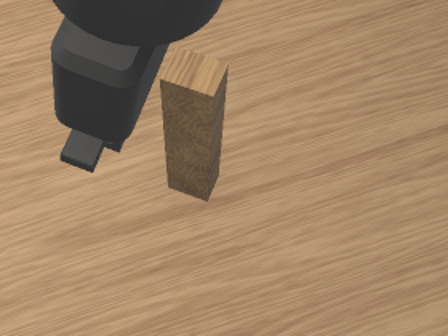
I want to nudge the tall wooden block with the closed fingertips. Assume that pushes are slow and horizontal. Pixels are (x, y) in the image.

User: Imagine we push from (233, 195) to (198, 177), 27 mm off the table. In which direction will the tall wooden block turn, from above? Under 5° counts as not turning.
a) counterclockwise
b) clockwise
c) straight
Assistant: b
